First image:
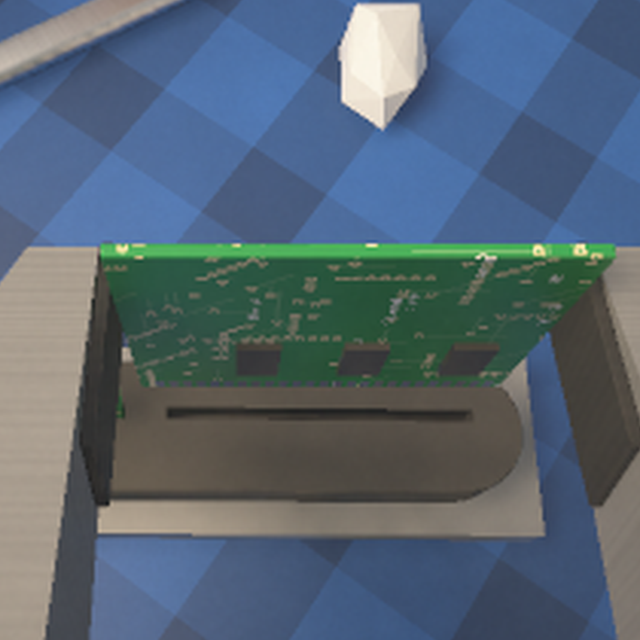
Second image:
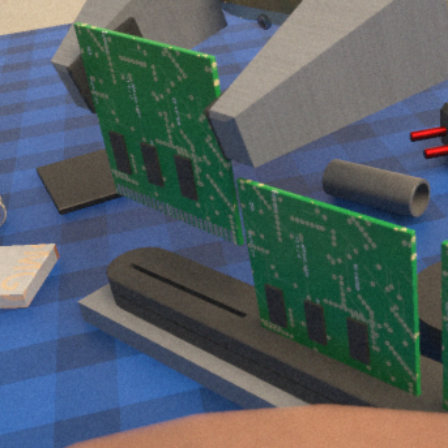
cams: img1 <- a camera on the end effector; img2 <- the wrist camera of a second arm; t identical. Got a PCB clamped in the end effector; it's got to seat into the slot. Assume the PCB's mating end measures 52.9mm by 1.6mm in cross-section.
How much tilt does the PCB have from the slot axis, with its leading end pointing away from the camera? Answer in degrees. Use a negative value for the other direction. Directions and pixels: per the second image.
+3

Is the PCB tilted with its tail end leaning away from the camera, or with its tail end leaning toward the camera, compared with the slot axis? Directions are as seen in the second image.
Toward

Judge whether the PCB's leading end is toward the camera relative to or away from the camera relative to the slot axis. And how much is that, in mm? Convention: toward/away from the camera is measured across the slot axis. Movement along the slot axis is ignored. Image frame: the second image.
2.2 mm toward

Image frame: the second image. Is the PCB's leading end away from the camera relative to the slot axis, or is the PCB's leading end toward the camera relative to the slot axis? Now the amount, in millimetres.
2.2 mm toward

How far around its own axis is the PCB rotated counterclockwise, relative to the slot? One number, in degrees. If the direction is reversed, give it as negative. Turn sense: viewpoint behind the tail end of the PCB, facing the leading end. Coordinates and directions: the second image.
0

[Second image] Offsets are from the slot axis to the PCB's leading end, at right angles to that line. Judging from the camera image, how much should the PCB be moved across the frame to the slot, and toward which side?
2.6 mm toward the left

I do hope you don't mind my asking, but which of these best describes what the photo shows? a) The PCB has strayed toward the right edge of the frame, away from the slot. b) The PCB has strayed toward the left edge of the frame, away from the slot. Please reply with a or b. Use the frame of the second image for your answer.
a
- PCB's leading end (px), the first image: [319, 382]
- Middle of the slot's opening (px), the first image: [320, 414]
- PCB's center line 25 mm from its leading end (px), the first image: [334, 330]
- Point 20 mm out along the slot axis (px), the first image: [336, 386]
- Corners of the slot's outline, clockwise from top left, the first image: [167, 406], [471, 410], [472, 421], [166, 418]
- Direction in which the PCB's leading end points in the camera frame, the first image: [0.00, 0.40, 0.92]
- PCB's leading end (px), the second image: [176, 217]
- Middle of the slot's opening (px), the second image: [184, 288]
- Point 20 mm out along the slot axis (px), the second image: [170, 232]
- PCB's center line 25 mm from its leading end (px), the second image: [159, 137]
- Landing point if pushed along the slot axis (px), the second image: [193, 290]
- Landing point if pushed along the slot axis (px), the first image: [301, 419]

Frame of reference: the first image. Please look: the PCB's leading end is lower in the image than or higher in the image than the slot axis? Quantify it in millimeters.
0.9 mm lower

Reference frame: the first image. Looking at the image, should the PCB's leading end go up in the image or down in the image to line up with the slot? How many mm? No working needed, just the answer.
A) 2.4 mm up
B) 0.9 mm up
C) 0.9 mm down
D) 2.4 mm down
B

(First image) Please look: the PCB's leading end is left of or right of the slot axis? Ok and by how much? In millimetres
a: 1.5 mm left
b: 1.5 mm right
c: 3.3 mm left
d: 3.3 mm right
c
